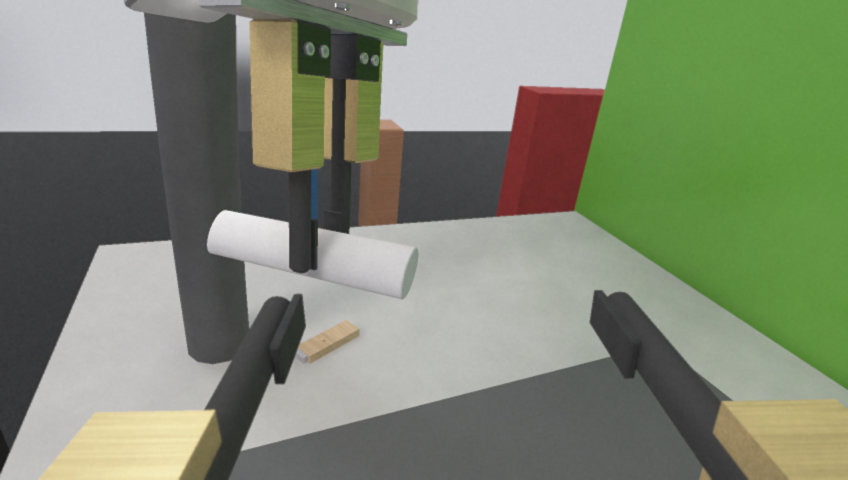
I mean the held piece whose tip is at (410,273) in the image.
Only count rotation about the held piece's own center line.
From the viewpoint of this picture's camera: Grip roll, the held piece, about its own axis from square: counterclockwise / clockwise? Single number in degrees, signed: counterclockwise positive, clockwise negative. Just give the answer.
-32
